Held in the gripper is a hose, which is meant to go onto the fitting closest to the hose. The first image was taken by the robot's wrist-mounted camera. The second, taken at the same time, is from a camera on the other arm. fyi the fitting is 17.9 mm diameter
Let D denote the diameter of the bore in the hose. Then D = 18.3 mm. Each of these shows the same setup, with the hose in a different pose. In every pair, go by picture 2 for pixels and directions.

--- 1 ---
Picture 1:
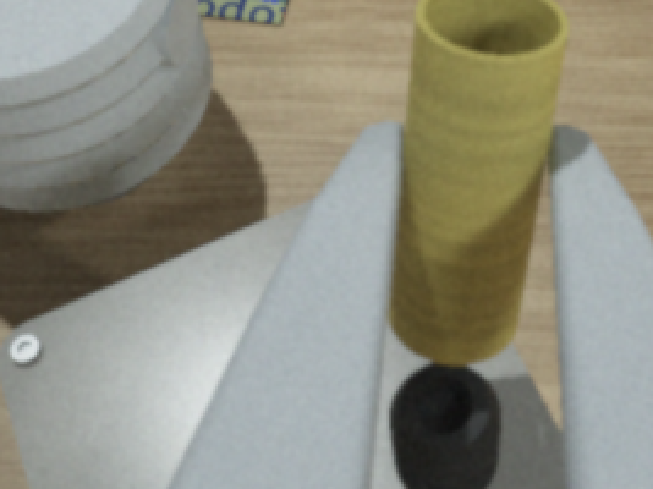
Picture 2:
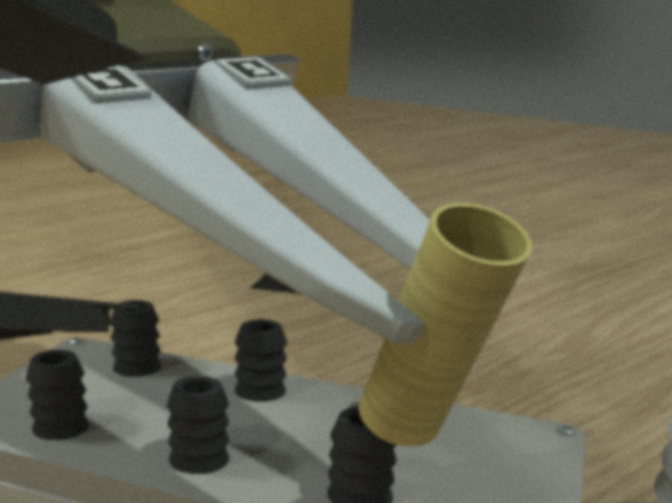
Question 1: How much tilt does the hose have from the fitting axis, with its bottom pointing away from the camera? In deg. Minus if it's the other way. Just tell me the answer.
18
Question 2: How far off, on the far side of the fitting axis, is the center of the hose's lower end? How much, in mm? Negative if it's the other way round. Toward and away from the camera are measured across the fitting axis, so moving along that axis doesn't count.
-8.2
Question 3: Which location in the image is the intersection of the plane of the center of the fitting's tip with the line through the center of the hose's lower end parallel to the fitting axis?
(397, 437)
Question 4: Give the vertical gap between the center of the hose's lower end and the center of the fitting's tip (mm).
6.2 mm

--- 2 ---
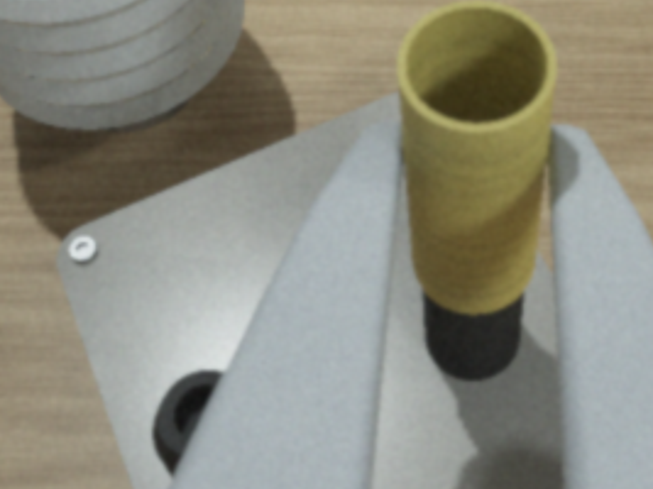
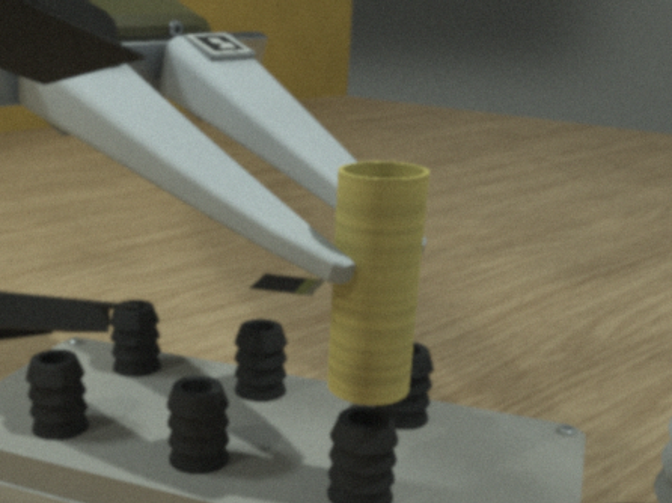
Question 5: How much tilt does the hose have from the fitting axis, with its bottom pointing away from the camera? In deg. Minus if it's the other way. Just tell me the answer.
0
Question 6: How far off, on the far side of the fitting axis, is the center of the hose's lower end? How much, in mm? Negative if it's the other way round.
0.0
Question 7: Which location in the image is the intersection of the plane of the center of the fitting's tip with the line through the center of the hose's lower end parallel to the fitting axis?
(365, 418)
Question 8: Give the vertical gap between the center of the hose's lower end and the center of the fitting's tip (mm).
9.0 mm

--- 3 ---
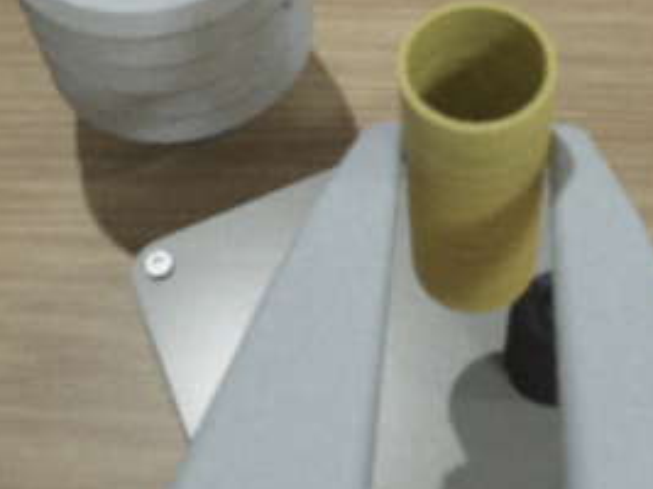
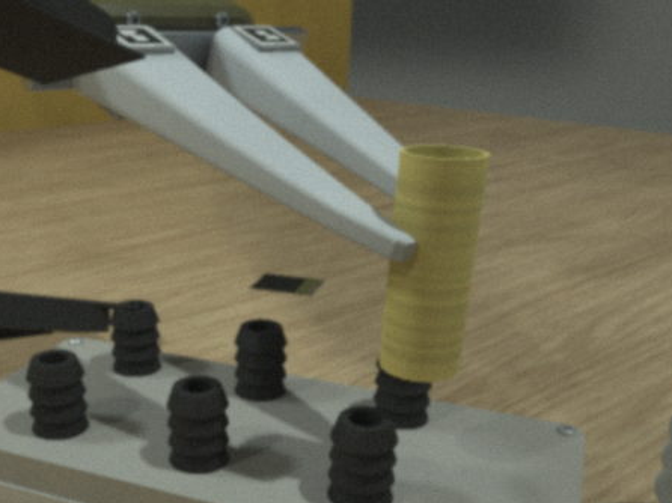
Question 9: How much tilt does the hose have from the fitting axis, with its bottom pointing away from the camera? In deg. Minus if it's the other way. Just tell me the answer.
-1
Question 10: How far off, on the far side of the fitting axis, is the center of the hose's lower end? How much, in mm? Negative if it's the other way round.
9.9
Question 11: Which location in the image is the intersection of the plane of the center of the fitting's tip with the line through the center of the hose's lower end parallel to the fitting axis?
(414, 405)
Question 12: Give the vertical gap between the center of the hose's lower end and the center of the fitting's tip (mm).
11.6 mm
